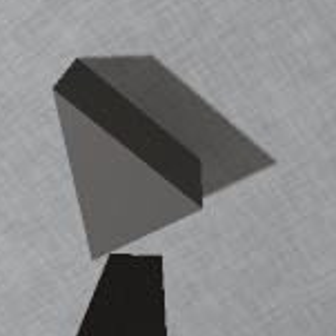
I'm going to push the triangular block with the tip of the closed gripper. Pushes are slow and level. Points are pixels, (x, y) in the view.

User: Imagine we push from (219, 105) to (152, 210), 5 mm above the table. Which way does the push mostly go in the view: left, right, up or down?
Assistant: down

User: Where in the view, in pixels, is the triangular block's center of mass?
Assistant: (123, 164)

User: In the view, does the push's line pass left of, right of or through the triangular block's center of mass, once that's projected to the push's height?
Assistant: Right of it

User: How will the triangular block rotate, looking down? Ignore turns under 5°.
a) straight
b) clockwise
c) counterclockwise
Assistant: b
